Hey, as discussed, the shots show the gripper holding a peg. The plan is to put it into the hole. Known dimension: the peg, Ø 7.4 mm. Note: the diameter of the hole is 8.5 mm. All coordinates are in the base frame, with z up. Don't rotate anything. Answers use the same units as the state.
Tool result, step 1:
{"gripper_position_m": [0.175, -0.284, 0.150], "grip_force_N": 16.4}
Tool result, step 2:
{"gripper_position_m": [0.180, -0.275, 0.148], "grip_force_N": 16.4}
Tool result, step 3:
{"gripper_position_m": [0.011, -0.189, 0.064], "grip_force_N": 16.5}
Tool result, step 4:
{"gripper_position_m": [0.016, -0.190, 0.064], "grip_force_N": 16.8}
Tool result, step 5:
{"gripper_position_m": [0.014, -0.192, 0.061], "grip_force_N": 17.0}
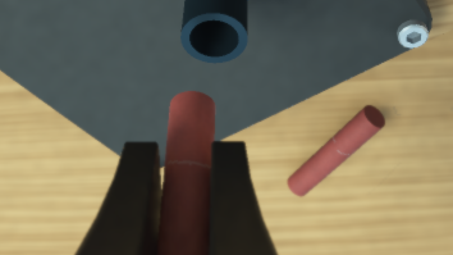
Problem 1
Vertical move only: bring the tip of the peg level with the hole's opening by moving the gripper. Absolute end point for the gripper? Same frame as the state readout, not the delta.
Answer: [0.014, -0.192, 0.048]
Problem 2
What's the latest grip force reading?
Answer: 17.0 N
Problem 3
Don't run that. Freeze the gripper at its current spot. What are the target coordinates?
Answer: [0.014, -0.192, 0.061]
